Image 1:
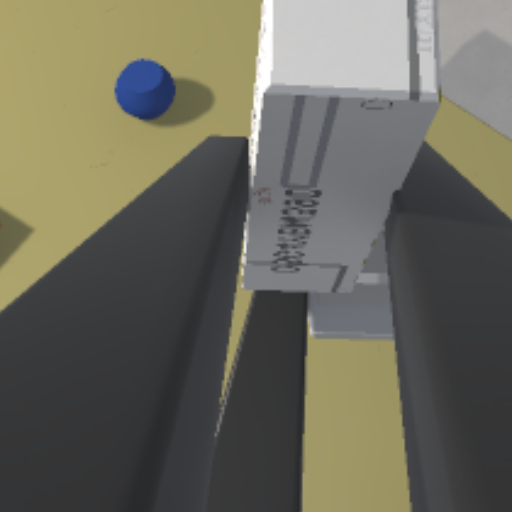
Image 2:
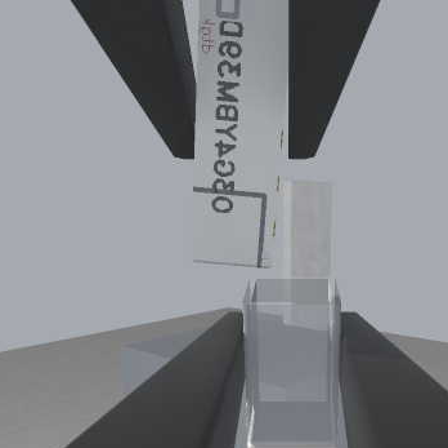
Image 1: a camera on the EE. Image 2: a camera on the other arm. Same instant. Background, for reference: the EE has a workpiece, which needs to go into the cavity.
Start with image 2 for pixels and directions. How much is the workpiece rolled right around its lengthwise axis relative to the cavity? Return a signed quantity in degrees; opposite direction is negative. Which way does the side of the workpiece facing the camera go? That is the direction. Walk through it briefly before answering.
Across its tip, its midline runs from [199, 253] to [269, 259]
Matched to the cavity, that would run from [200, 252] to [269, 259]
So it's rolled about 1° right
Answer: +1

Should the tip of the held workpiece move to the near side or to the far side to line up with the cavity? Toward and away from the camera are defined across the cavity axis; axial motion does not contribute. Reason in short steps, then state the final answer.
Image 2: tip at [234, 256], cavity at [292, 289]
Image 1: tip at [297, 240], cavity at [374, 220]
Let g be the gap along the axis, d the offset away from image 2's camera, and s the offset to the right in image 2
s ≈ -13.1 mm
In image 2 it looks 7.5 mm out along the axis: 0.95 g + 0.3 d + 0.02 s = 7.5
In image 1 it looks -5.0 mm out along the axis: 0.33 g + 0.93 d + 0.18 s = -5.0
Solving: g = 10.2 mm, d = -6.5 mm
Answer: Far side

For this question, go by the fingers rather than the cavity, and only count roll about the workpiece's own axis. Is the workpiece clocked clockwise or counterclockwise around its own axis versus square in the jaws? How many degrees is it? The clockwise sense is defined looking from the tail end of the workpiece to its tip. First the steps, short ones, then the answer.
Across its tip, its midline runs from [199, 253] to [269, 259]
Square in the fingers, that would run from [199, 253] to [269, 259]
So it's rolled about 0°
Answer: 0°

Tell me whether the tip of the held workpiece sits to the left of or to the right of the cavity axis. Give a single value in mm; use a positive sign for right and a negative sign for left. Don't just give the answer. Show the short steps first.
Tip at [234, 256], cavity at [292, 289]
Gap along the axis ≈ 10.1 mm
Pushed straight in, it lands at [236, 299]
Its miss has a component of 55.7 px left
Scale that way ≈ 4.27 px/mm
Offset = 55.7 / 4.27 = 13.0 mm
Answer: -13.0

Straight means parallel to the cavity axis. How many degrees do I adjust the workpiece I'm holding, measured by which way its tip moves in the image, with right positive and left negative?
5°

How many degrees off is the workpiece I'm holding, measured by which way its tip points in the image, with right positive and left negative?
-5°
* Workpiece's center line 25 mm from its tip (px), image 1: [311, 184]
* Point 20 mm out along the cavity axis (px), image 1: [380, 176]
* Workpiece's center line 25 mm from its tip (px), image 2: [241, 138]
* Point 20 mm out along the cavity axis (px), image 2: [291, 206]
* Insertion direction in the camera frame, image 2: [0.00, 0.94, 0.34]
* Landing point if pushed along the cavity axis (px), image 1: [298, 259]
